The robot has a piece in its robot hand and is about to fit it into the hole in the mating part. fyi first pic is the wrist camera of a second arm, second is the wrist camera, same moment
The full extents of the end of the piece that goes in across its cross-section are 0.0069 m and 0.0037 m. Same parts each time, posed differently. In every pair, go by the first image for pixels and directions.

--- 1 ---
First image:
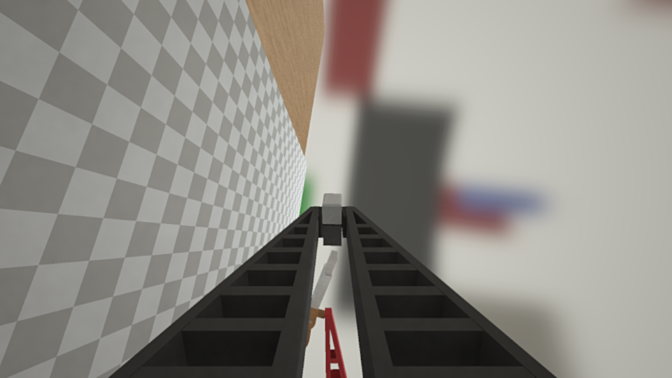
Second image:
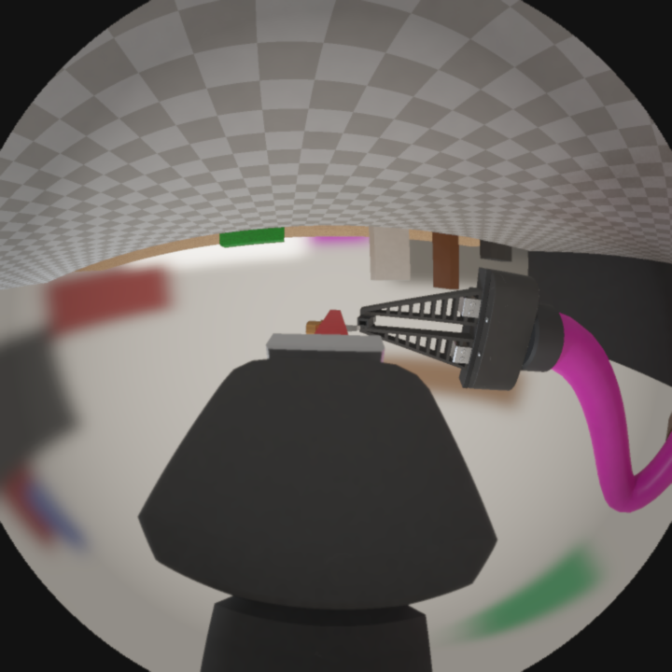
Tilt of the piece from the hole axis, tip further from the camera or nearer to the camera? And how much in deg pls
0°
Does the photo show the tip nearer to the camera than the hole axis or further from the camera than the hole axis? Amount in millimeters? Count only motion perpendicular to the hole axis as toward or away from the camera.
Further, 2 mm
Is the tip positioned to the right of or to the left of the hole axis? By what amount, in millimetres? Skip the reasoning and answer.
Right, 1 mm
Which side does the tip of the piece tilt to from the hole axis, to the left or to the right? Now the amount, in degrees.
Right, 18°
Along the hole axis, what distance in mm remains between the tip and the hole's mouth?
12 mm

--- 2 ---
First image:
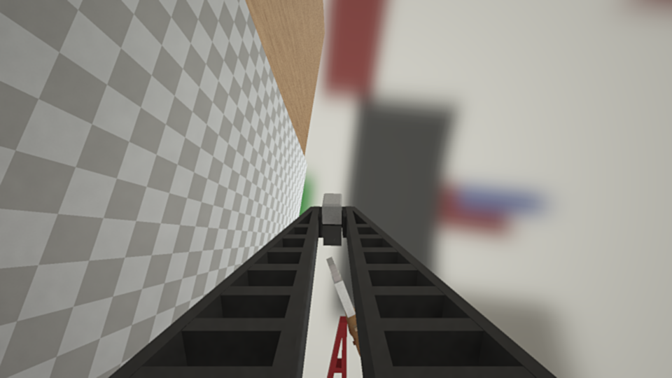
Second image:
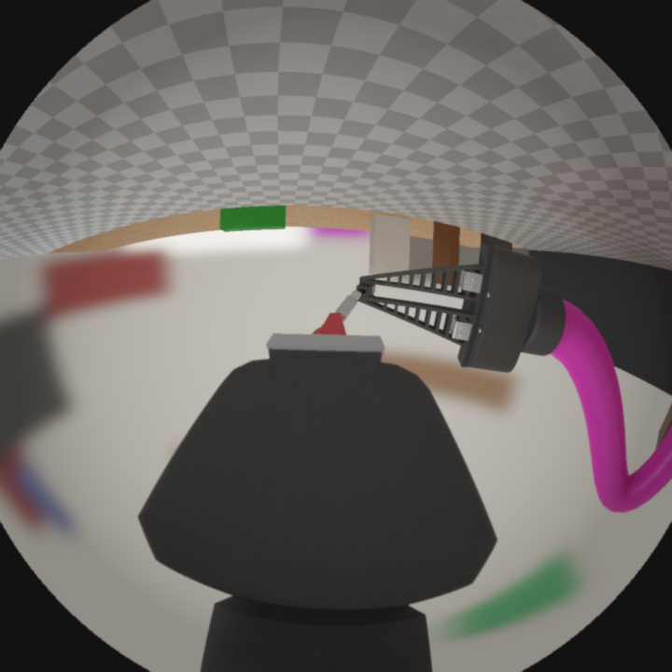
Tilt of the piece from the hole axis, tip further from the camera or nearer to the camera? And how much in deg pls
Further, 2°
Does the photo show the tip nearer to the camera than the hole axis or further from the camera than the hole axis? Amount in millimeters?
Nearer, 1 mm
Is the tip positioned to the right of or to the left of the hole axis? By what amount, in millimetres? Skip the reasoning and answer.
Left, 1 mm
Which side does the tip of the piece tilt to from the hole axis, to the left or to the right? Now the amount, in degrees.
Left, 17°
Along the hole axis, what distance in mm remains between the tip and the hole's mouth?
15 mm

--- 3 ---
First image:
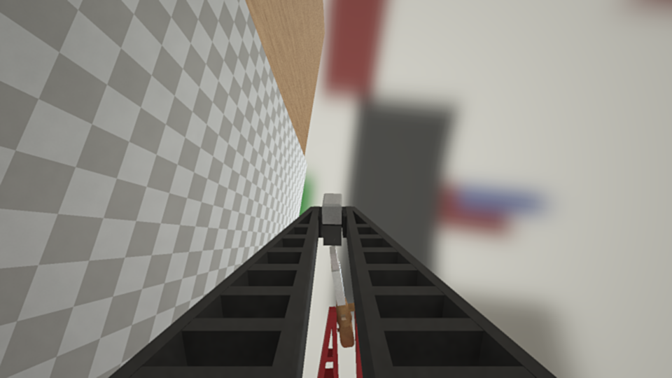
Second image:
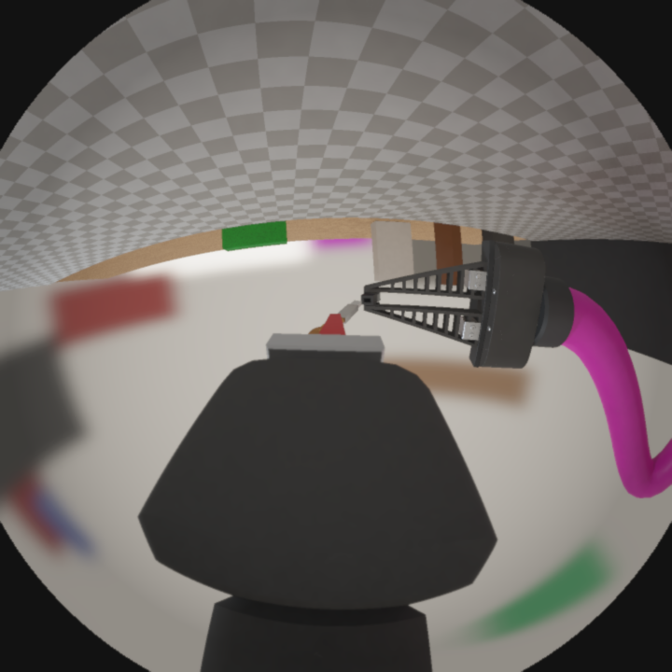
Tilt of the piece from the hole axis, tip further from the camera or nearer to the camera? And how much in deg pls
0°
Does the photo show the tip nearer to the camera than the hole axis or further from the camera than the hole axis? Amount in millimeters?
Further, 4 mm
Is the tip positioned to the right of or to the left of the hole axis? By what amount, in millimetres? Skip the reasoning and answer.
0 mm
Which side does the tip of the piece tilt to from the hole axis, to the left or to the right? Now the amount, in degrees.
Left, 7°
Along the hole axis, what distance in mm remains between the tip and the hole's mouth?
11 mm

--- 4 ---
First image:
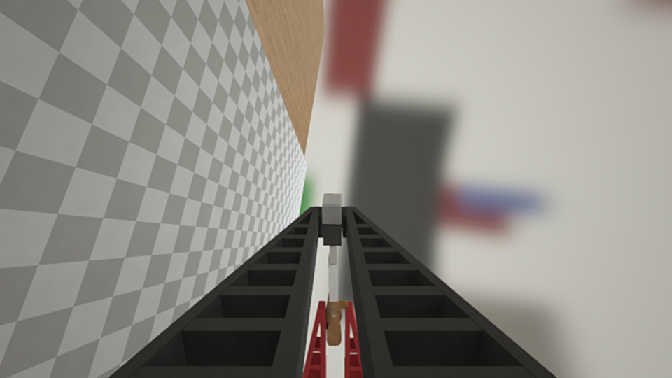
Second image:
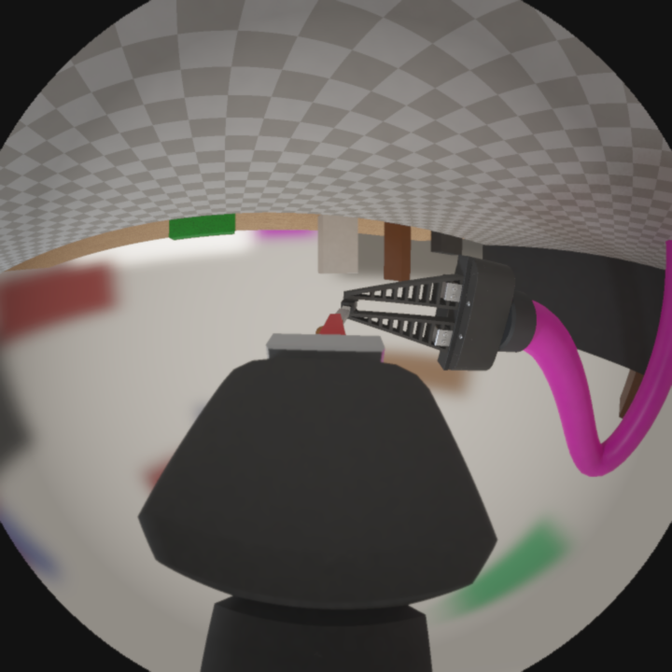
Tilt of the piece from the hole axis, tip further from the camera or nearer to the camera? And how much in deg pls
0°
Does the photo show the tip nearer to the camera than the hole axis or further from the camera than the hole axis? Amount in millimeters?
0 mm
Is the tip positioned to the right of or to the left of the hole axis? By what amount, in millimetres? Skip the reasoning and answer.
0 mm
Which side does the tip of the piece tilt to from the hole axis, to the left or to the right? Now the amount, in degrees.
0°
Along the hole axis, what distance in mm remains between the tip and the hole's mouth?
2 mm

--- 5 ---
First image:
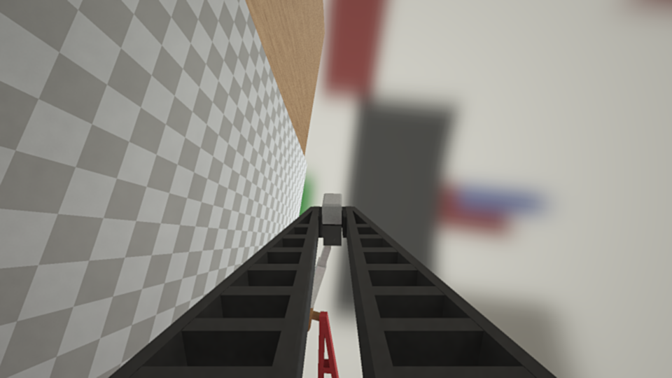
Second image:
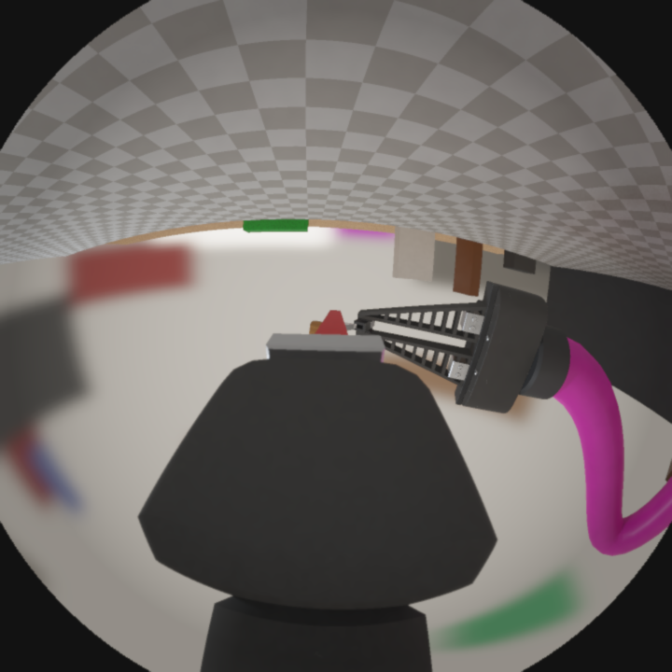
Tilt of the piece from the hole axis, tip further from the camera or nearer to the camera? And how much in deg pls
Further, 9°
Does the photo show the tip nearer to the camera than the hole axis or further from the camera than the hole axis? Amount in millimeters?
Further, 4 mm
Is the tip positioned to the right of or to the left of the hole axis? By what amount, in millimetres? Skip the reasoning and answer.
Left, 3 mm
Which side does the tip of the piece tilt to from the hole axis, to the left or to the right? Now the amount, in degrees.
Right, 17°
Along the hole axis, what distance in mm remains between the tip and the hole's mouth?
7 mm
